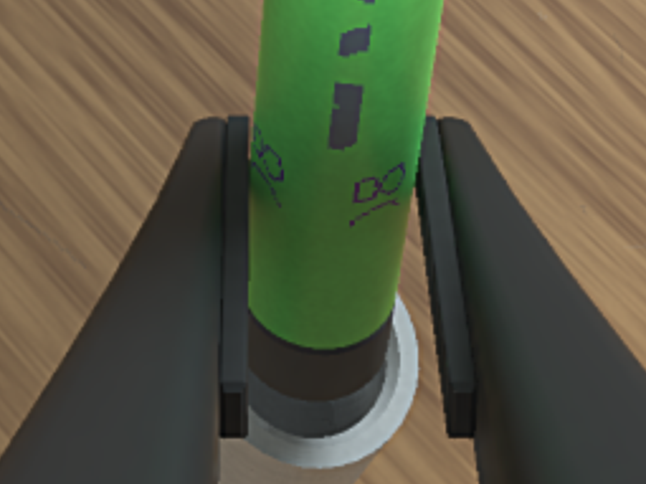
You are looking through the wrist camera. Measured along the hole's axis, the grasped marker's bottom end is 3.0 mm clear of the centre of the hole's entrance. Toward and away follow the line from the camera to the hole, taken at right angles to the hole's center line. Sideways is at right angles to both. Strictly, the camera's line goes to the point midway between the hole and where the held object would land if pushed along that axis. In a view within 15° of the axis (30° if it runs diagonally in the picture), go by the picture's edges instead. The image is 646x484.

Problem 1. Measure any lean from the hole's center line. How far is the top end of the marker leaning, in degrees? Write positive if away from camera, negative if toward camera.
+10°
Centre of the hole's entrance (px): (310, 350)
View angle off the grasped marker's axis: 35°
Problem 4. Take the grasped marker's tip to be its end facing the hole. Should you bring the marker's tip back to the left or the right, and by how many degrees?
The left, 14°
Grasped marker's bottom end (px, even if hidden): (311, 338)
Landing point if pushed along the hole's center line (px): (305, 349)
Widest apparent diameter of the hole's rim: 169 px
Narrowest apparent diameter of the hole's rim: 154 px
